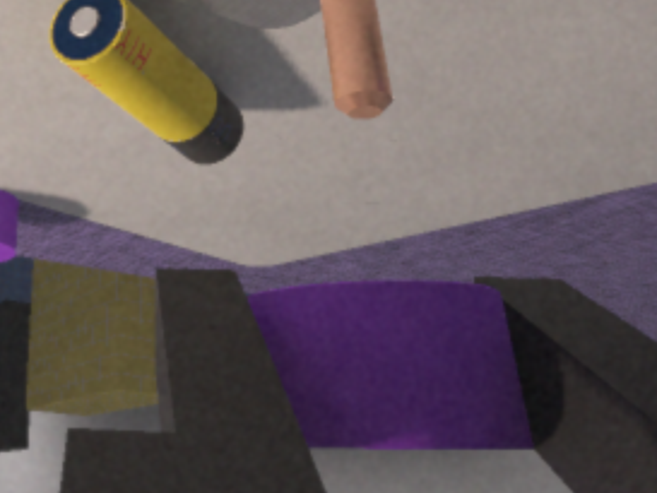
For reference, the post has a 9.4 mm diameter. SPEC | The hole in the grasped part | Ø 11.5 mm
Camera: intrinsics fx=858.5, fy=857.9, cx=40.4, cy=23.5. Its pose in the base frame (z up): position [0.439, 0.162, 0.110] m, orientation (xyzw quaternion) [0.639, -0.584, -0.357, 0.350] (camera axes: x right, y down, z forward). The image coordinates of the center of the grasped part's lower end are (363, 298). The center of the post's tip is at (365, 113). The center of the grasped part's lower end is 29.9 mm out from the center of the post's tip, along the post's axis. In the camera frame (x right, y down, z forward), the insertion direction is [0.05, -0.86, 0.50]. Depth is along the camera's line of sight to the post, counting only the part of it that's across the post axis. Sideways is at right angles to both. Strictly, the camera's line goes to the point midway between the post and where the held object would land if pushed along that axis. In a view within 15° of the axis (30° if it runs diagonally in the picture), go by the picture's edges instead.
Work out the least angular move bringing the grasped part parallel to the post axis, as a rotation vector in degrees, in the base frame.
[-3, 5, 0]
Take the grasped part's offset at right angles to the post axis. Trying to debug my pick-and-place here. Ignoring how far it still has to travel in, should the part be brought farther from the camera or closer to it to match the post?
Closer
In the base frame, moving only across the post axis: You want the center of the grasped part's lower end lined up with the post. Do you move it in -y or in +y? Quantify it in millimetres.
3.0 mm -y
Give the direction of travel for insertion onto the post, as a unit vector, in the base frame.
[0.00, 0.00, -1.00]
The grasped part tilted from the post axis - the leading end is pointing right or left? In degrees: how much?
0°
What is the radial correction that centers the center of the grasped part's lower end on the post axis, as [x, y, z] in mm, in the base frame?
[3.7, -3.0, 0.0]
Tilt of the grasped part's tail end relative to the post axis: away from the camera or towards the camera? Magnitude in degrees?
5° away
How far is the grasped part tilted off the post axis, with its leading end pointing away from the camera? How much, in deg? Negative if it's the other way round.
-5
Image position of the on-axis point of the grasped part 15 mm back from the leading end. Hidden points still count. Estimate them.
(379, 404)
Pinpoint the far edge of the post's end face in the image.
(365, 119)
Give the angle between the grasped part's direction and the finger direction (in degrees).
63
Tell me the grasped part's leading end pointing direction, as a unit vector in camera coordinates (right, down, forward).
[0.01, -0.91, 0.43]
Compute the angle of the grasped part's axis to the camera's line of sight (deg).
83
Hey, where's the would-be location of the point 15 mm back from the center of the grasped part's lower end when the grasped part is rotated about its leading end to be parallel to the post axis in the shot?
(378, 403)
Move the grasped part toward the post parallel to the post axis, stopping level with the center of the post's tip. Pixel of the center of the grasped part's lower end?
(339, 120)
